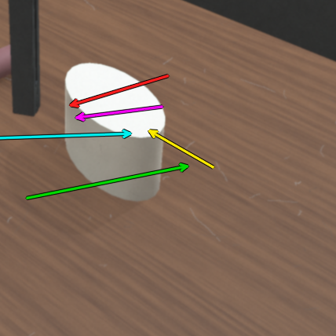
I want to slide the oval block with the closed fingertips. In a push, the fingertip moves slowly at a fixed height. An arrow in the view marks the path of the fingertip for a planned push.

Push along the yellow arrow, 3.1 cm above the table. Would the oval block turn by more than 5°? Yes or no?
No
